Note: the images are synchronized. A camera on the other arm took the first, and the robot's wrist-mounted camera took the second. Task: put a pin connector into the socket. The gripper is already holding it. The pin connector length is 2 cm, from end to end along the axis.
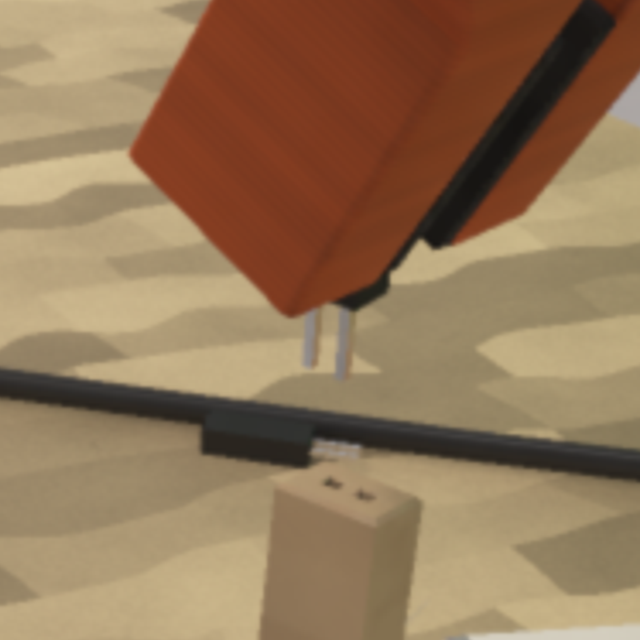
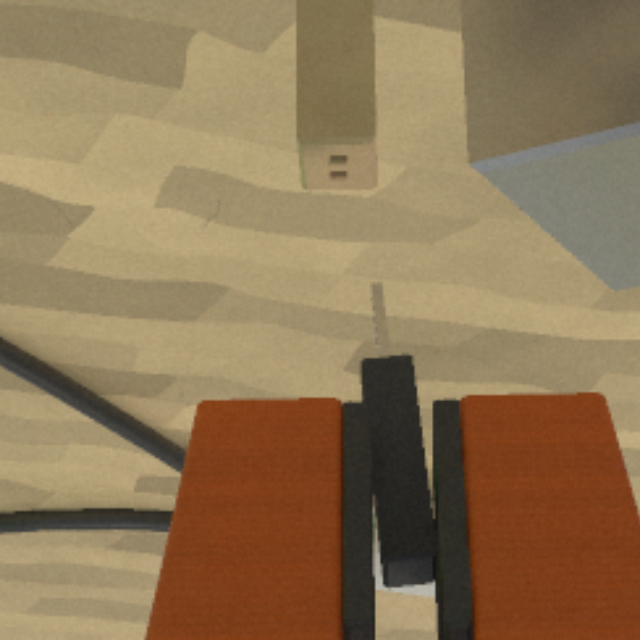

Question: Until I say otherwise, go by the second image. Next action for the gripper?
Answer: Tilt the pin connector's back end 5° left, pivoting on its tip. Move the pin connector 2.6 mm left and 1.2 mm to the near side. Then slide it straight in.
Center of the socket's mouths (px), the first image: (349, 488)
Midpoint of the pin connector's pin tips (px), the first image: (326, 371)
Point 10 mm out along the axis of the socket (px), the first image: (366, 352)
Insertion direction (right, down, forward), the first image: [-0.02, 0.89, 0.45]
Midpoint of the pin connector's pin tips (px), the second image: (376, 292)
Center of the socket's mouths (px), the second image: (338, 167)
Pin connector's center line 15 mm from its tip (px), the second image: (402, 503)
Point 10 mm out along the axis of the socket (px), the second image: (339, 299)
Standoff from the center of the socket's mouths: 9.0 mm
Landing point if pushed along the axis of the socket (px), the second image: (374, 174)
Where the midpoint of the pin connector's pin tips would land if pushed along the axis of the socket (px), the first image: (311, 494)
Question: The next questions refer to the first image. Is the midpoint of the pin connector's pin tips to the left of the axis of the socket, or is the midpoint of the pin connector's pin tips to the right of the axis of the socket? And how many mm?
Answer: Left, 2.4 mm
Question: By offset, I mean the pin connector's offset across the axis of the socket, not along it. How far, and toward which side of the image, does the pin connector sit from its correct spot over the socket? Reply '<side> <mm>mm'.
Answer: left 2.4mm
